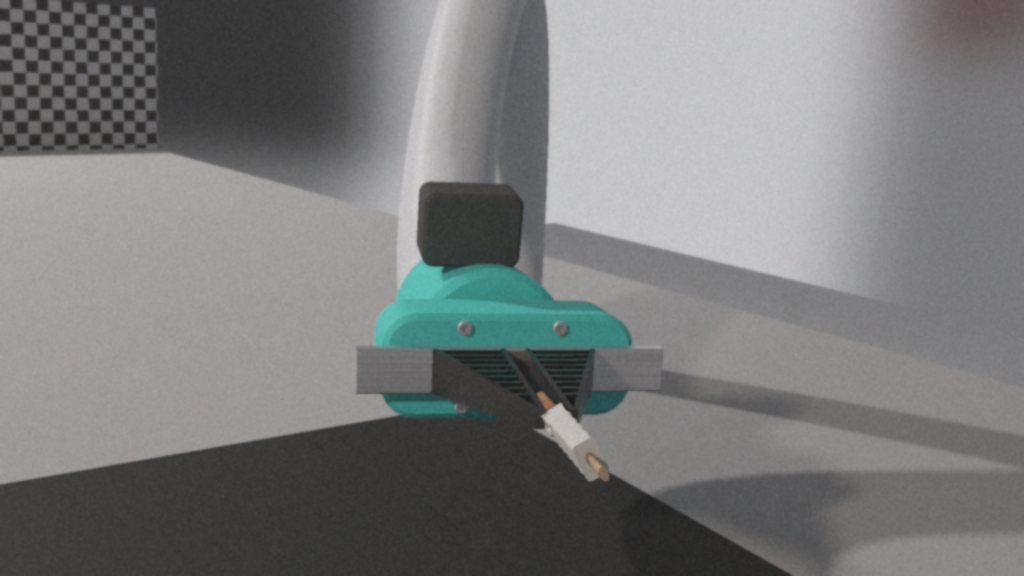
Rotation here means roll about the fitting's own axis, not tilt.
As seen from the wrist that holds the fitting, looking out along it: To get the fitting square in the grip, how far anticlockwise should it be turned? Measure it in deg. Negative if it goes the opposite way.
30

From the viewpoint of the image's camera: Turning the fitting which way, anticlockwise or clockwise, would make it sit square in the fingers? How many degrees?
clockwise, 30°

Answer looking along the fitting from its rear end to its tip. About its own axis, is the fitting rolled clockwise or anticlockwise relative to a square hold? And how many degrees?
clockwise, 30°
